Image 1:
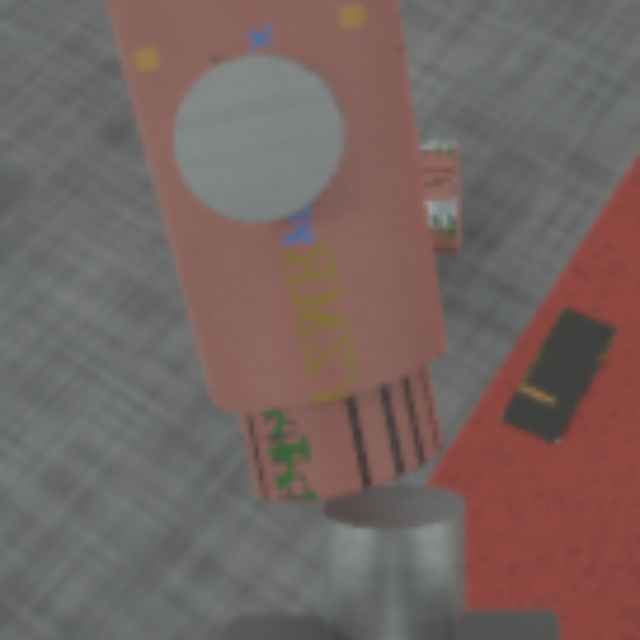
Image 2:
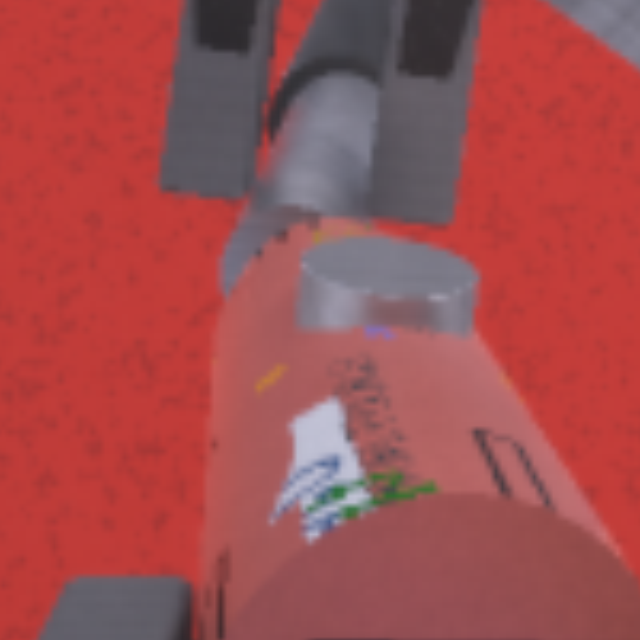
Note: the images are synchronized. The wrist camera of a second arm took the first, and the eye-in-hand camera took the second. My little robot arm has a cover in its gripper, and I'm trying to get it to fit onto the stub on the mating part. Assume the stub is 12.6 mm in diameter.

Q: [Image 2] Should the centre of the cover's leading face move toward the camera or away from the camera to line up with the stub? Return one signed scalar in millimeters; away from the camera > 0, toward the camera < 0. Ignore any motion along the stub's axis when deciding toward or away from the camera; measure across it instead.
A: -1

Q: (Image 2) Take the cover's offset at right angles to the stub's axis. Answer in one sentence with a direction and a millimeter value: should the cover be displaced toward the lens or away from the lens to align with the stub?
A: It should be displaced 1 mm toward the lens.

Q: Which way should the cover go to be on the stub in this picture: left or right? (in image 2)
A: left

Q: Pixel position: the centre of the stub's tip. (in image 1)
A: (394, 505)

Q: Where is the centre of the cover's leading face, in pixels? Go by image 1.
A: (349, 466)

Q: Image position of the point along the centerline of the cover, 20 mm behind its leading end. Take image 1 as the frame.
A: (305, 245)

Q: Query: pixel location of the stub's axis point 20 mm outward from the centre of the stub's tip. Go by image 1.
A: (393, 275)

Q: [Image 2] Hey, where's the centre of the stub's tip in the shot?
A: (288, 273)

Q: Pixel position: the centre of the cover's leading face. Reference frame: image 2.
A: (327, 309)

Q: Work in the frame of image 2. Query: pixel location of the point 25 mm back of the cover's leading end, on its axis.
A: (356, 421)

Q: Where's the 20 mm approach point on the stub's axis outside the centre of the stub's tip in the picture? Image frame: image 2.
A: (259, 355)

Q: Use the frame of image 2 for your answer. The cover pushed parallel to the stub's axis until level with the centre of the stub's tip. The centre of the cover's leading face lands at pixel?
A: (330, 298)

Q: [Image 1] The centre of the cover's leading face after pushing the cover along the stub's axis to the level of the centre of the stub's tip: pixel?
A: (349, 500)

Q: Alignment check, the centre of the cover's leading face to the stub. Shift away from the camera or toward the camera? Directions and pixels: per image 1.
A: Toward

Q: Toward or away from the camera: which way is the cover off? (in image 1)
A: Away from the camera

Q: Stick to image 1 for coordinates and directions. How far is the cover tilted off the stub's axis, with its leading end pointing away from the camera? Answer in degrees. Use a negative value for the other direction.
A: 0

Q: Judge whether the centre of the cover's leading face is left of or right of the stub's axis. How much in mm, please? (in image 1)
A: Left, 4 mm

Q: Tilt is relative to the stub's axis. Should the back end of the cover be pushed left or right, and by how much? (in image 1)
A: Right, 11°

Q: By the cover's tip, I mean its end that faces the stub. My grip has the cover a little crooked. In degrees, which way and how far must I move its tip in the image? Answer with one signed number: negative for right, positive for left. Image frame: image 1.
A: 11°
